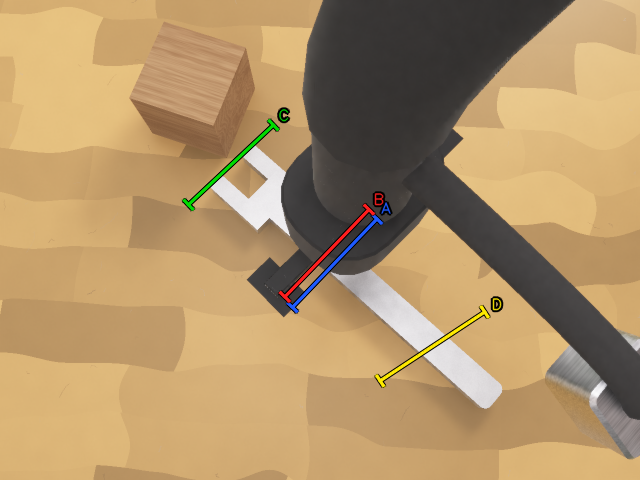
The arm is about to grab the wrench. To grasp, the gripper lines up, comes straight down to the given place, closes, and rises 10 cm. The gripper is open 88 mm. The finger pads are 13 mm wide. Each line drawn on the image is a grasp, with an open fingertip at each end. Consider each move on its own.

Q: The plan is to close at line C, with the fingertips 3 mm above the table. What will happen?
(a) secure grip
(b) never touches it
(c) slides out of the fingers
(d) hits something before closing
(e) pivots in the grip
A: d

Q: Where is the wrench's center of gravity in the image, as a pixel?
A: [345, 268]

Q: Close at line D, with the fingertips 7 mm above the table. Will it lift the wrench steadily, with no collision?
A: No.
